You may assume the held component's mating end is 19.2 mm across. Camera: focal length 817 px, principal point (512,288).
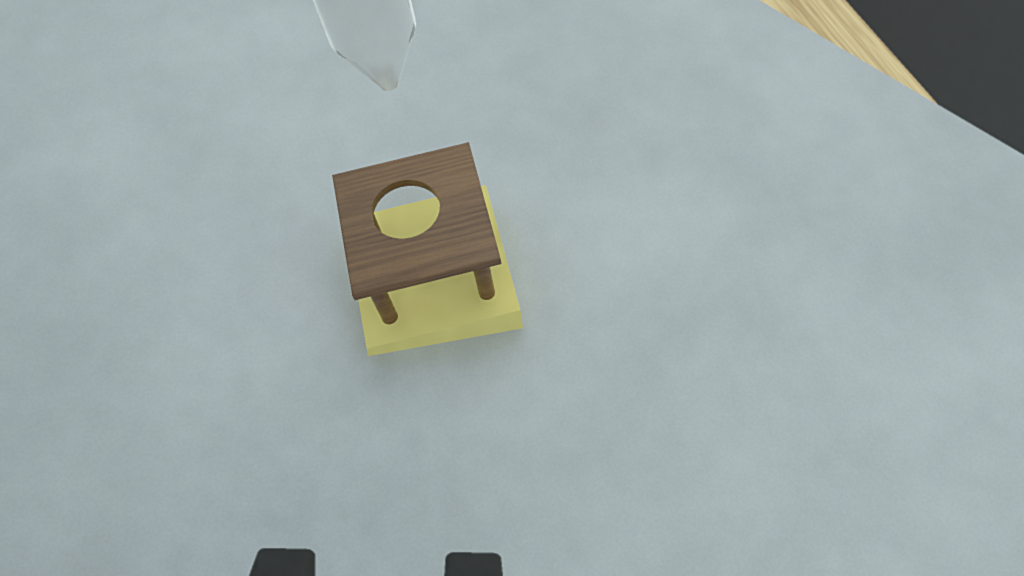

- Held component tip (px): (388,82)
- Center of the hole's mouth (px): (405,208)
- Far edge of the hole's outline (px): (396,181)
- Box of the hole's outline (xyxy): [370, 180, 439, 238]
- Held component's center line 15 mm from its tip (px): (374,35)
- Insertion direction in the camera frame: [0.07, 0.46, 0.88]
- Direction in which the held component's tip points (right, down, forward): [0.08, 0.46, 0.89]
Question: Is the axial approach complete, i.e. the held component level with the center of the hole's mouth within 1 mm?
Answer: No
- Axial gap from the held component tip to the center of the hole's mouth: 47.4 mm
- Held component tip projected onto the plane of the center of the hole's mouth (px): (423,196)
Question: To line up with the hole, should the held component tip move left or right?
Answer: Left
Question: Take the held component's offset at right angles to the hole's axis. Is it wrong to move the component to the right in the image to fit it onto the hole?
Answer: Yes
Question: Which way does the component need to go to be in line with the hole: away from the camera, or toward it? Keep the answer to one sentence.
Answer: It needs to go toward the camera.
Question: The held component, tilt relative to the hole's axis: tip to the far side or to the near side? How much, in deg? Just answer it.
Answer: 0.2° to the far side
